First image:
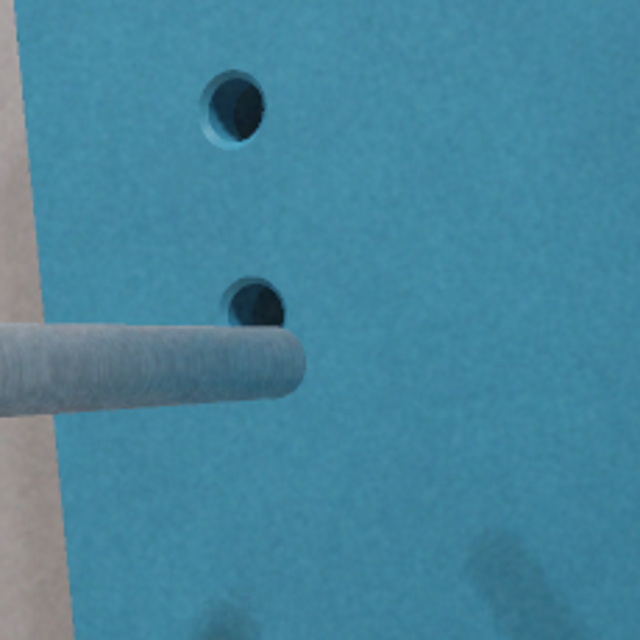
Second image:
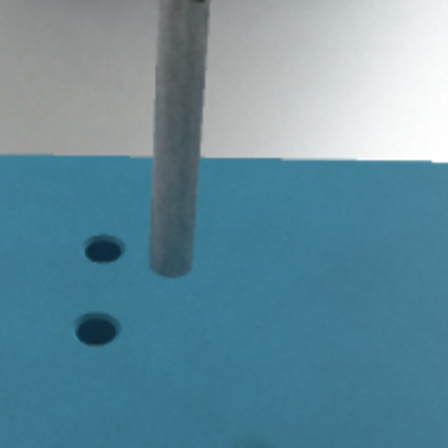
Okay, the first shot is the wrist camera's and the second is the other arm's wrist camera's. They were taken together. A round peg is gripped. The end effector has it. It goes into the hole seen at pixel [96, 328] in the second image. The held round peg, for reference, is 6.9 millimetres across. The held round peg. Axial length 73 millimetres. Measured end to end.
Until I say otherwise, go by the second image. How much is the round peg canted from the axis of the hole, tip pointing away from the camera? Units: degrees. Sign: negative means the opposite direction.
-3
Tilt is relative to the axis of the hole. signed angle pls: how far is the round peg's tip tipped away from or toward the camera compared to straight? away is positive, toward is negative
-3°
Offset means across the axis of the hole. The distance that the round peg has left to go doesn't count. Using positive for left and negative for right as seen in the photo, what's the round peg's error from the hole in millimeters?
-12 mm
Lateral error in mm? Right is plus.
12 mm
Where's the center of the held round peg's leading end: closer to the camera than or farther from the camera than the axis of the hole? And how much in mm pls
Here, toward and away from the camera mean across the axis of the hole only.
closer, 5 mm
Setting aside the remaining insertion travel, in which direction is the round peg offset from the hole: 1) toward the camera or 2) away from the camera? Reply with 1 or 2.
1
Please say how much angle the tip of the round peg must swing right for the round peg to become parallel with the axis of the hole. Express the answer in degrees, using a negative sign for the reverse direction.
1
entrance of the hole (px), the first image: (251, 315)
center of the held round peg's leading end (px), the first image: (274, 362)
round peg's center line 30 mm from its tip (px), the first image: (94, 367)
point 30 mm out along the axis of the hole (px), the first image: (95, 326)
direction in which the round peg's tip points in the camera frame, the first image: [0.52, 0.00, 0.85]
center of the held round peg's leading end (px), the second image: (170, 264)
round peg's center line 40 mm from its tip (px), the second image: (183, 24)
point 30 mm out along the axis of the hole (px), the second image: (93, 185)
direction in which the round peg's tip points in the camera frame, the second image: [0.02, 0.79, 0.62]
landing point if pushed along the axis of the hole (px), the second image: (167, 350)
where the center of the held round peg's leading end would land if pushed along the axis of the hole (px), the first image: (357, 352)
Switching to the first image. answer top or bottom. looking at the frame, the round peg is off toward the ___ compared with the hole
bottom
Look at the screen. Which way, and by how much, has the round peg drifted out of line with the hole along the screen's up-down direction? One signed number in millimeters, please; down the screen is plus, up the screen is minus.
+5 mm
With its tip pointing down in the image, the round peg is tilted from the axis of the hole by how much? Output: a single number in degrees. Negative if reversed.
3
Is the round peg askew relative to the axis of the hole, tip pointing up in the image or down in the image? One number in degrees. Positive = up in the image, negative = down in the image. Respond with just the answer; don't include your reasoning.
-3
